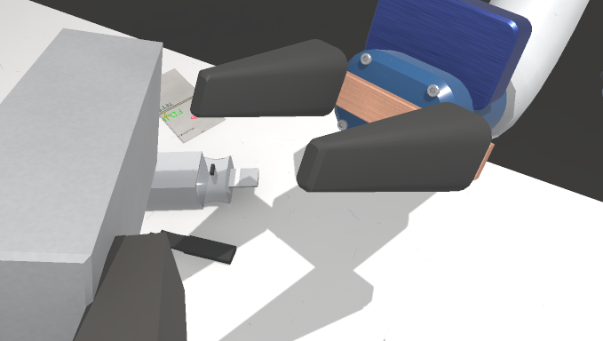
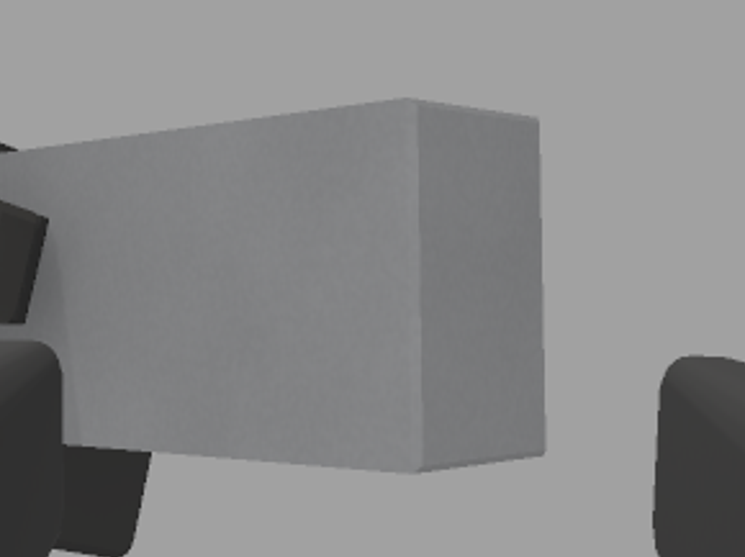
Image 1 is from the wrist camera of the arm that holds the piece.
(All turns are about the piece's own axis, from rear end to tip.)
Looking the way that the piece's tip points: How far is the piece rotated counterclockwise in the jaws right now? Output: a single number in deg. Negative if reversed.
-16
